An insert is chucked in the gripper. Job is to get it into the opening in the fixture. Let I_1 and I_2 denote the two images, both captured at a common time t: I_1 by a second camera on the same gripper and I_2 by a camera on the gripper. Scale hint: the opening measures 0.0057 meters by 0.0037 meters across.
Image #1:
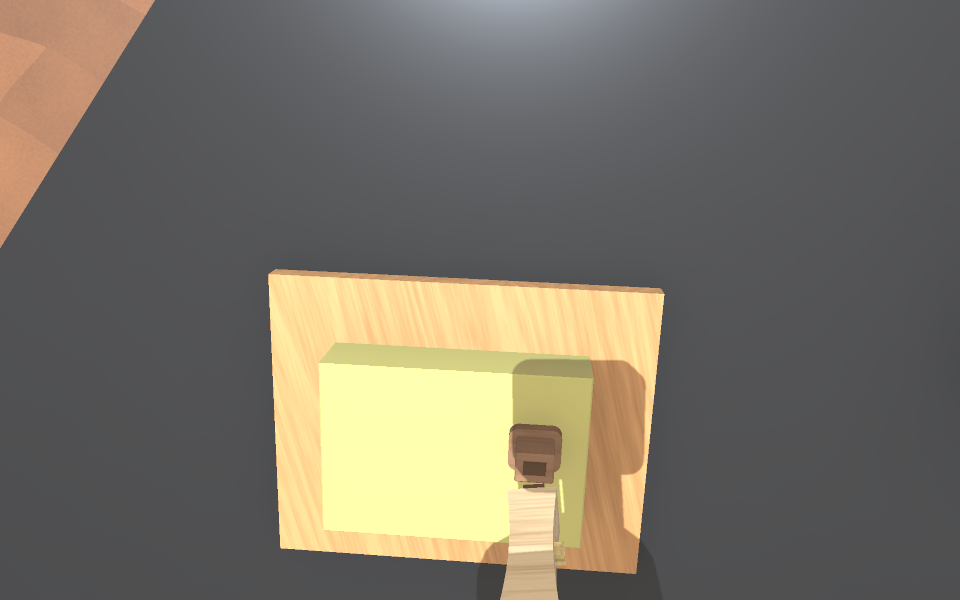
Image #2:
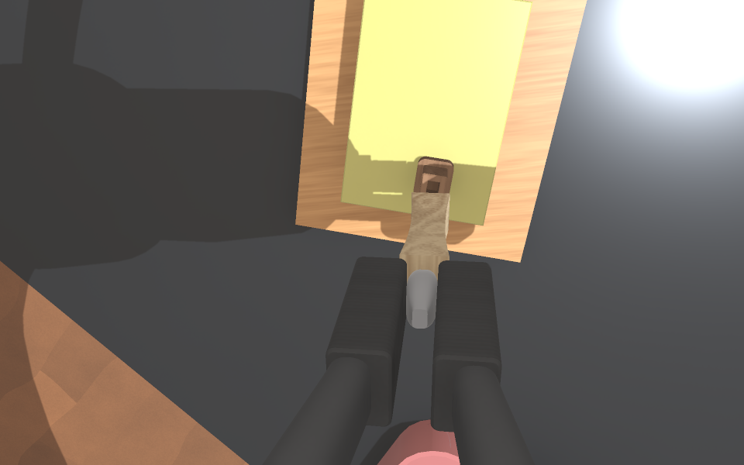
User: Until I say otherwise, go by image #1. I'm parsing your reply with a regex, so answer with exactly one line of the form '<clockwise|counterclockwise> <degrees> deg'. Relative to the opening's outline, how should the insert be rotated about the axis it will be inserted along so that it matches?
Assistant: clockwise 8 deg
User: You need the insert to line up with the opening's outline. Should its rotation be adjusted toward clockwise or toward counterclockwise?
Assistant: It should be adjusted toward clockwise.
